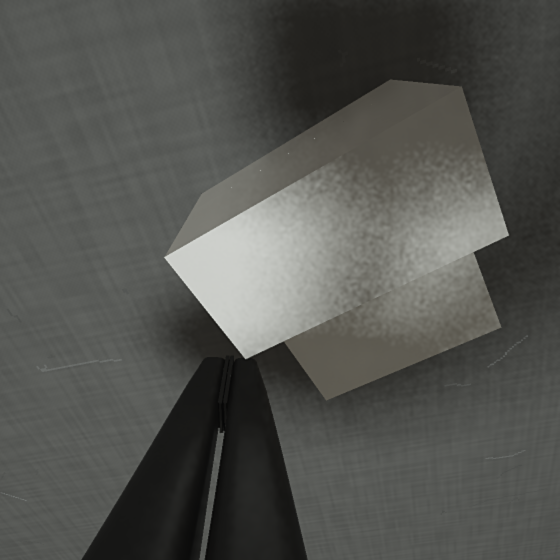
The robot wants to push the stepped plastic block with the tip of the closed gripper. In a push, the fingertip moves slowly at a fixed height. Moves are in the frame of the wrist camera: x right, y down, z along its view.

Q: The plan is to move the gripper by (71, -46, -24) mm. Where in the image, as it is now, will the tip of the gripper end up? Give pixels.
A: (550, 179)

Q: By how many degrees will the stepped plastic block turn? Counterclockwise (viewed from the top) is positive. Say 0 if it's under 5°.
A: 0
